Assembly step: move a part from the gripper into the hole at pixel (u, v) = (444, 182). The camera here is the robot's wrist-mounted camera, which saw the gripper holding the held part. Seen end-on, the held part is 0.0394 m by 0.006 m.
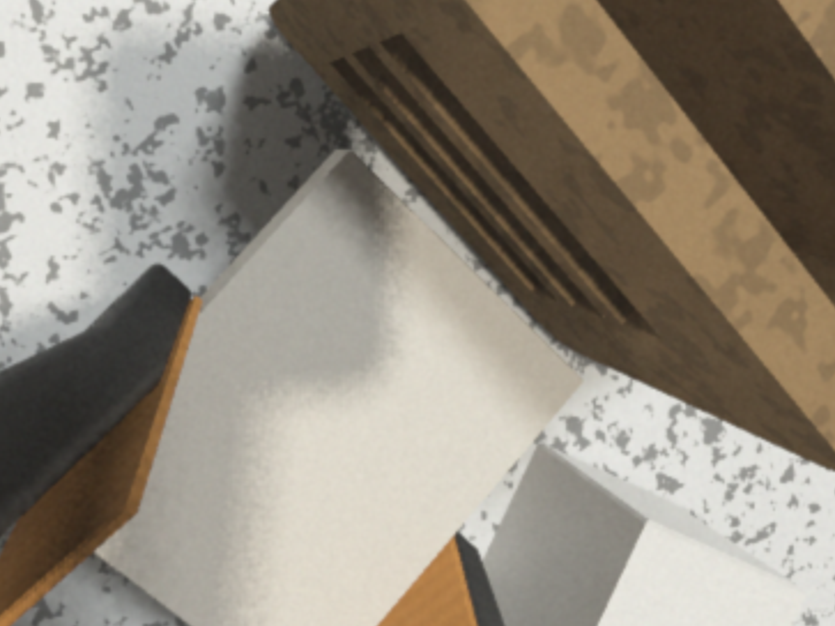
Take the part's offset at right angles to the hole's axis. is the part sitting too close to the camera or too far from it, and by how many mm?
too close to the camera, 4 mm

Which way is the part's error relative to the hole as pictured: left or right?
Right

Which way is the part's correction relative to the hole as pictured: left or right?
Left

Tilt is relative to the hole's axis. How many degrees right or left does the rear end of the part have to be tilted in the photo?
3° left.

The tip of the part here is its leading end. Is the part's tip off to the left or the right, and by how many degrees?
The left, 3°

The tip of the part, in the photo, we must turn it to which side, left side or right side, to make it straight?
right
